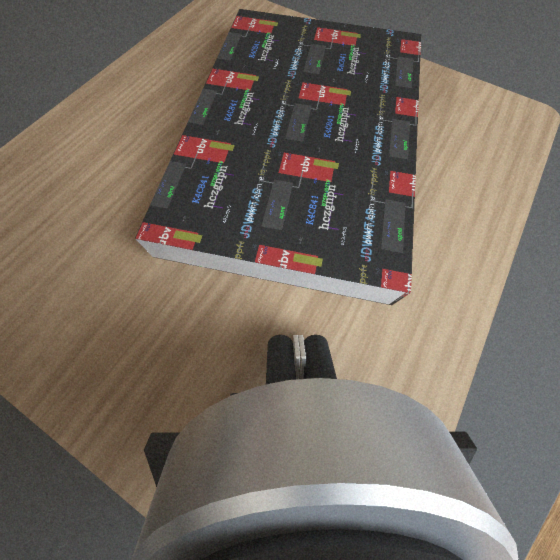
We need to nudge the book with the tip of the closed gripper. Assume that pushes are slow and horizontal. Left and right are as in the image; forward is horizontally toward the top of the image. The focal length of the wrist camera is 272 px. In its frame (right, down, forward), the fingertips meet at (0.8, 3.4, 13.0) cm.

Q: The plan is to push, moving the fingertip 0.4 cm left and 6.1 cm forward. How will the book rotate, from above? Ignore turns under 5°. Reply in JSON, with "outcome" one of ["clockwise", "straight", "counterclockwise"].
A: {"outcome": "straight"}
